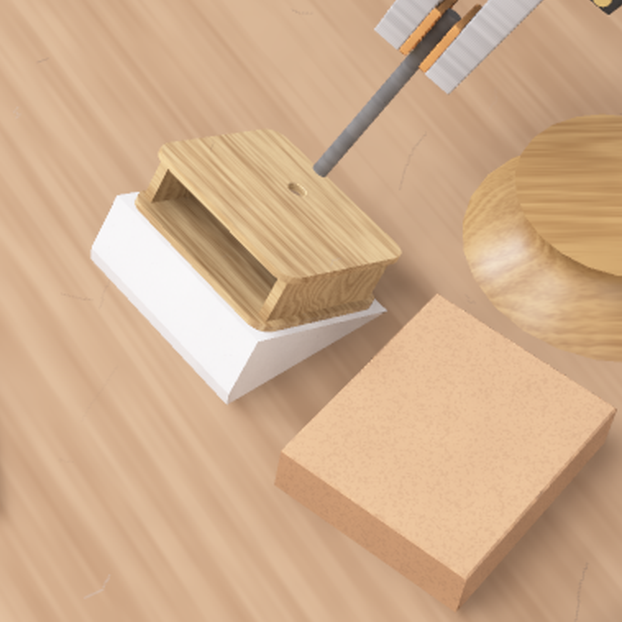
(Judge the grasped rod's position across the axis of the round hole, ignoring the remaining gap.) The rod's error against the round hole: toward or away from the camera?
Toward
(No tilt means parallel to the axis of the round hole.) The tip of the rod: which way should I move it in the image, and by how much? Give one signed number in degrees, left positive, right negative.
-11°
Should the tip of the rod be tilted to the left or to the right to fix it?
The tip should be tilted to the right.
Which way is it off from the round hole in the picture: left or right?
Right
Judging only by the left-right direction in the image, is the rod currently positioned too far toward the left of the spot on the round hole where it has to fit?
No
